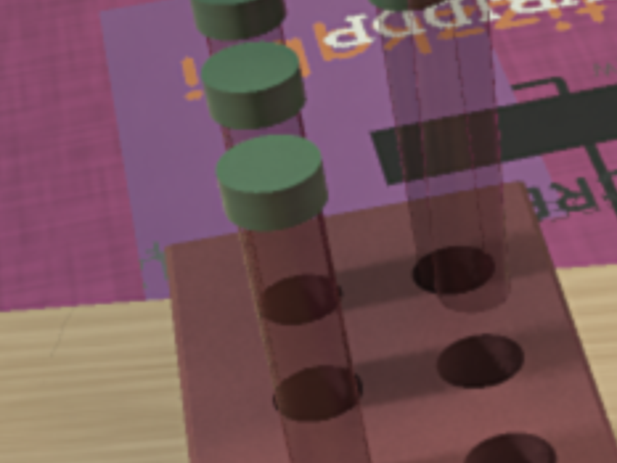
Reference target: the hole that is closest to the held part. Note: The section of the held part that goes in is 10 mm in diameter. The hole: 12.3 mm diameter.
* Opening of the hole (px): x=480, y=361
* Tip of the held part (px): x=474, y=296
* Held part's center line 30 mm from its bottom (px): x=456, y=93
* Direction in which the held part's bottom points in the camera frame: [0.01, 0.87, 0.50]
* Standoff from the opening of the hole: 11.8 mm
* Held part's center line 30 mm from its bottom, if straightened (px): x=446, y=108

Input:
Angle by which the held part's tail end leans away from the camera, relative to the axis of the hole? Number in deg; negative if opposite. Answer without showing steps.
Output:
7

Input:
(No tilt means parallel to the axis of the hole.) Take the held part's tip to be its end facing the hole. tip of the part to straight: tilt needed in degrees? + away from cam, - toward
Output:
+7°

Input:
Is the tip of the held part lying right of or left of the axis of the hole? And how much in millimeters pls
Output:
Right, 0.4 mm

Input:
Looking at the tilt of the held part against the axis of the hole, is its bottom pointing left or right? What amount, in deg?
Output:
Left, 3°

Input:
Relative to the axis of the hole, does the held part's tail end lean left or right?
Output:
Right

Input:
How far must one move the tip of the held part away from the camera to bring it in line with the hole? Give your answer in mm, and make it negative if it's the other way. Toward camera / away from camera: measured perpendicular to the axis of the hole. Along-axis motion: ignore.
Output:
0.8
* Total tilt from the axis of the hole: 8°
